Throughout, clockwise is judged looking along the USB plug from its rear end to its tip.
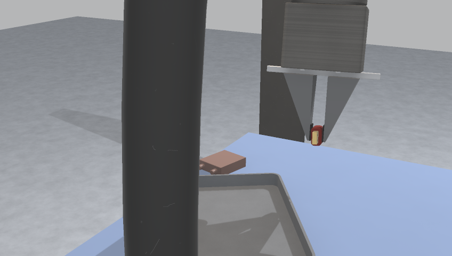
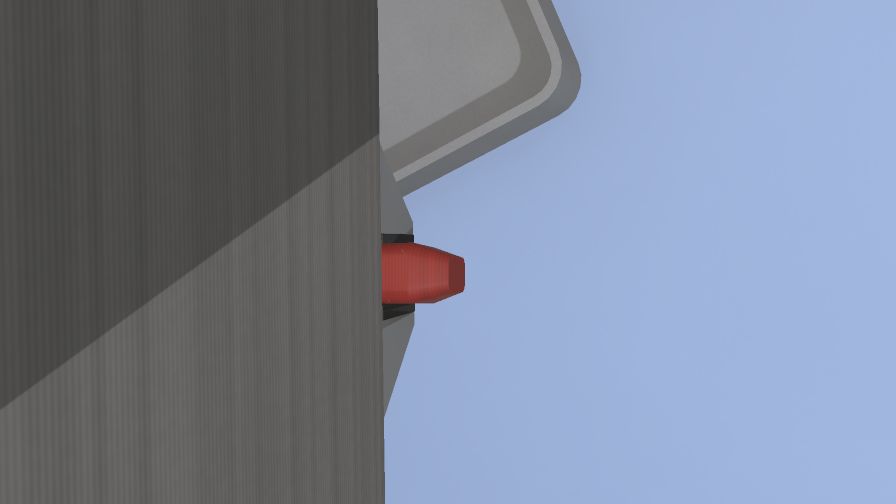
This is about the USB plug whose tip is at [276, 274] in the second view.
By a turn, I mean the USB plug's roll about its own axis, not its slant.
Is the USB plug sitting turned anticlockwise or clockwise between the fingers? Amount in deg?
Clockwise, 4.4 degrees
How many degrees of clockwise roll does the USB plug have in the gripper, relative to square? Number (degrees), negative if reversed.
4.4
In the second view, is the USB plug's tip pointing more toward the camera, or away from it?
Away
